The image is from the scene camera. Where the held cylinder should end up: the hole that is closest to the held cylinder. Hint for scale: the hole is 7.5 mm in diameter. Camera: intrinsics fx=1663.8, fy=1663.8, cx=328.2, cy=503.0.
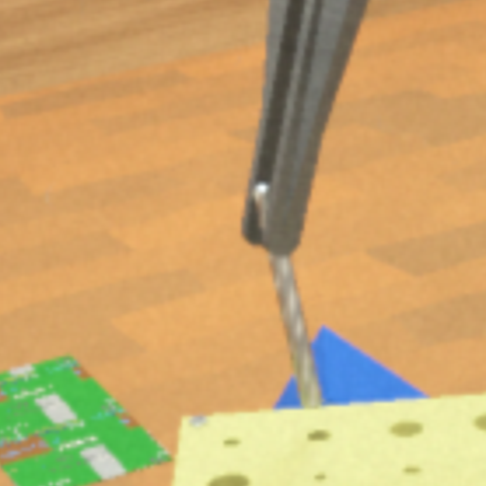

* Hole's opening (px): (319, 435)
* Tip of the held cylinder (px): (313, 407)
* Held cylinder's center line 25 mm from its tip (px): (295, 328)
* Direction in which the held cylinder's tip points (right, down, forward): [0.20, 0.90, 0.38]
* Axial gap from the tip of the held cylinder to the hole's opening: 7.6 mm
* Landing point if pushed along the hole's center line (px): (315, 429)
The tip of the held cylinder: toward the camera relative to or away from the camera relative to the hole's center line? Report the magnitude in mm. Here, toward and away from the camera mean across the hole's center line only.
Hard to tell from this view: somewhere between 1.0 mm away and 12.0 mm away. I'd look again from closer, or from another side.
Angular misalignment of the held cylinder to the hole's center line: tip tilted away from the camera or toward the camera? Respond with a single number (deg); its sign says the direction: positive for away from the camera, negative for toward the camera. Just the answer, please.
-7
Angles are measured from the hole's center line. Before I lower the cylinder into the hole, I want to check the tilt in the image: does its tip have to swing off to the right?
No
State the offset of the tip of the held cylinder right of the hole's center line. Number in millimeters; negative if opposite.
-1.0
